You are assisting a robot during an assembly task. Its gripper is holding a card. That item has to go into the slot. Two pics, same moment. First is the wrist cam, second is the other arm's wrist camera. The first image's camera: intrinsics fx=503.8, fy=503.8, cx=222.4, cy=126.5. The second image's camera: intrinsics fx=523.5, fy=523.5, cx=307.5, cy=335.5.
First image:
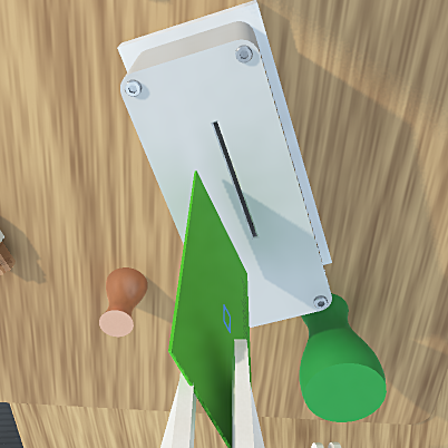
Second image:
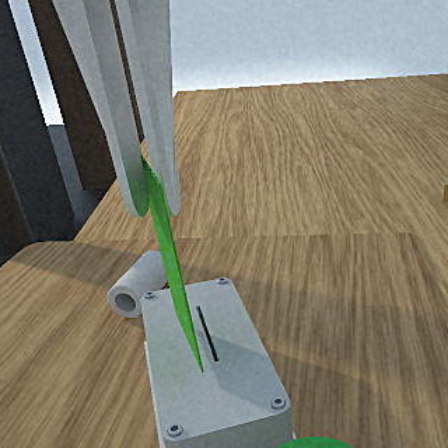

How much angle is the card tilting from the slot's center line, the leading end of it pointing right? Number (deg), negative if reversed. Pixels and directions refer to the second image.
+1

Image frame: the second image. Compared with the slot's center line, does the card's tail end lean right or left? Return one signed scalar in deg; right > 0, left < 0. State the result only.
-1

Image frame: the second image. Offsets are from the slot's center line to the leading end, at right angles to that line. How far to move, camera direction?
14.4 mm away from the camera.

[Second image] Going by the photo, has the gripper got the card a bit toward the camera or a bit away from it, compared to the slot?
A bit toward the camera, 14.4 mm.

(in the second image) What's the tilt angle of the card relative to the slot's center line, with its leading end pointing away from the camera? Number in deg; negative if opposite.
+1

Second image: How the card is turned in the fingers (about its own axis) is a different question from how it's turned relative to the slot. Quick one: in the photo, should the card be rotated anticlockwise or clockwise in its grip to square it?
It should be rotated clockwise in its grip.

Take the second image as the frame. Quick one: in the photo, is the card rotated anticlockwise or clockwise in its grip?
It's rotated anticlockwise in its grip.

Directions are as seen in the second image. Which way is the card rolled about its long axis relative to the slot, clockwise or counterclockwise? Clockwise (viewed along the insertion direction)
Counterclockwise

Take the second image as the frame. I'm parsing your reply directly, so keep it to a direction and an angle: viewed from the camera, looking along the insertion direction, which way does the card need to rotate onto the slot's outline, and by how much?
clockwise 5°

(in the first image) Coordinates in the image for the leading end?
(222, 224)

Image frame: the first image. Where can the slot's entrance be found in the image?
(236, 182)

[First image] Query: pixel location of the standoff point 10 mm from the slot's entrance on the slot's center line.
(236, 195)

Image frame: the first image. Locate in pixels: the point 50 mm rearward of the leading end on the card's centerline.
(218, 317)

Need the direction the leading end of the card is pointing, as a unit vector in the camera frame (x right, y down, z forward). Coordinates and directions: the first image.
[0.02, -0.41, 0.91]

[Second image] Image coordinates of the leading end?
(188, 341)

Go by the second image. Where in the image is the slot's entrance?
(206, 331)

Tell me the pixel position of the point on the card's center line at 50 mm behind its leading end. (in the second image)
(166, 247)

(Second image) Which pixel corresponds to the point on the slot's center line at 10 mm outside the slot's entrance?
(203, 314)

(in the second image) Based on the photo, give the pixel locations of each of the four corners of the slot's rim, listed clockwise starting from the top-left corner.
(196, 307), (200, 306), (218, 359), (214, 360)

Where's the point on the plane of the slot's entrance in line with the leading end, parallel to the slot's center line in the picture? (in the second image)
(190, 350)

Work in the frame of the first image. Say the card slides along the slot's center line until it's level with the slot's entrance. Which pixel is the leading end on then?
(222, 217)

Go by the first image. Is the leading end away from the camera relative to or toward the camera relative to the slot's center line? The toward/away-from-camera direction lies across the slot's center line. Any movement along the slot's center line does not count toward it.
Away
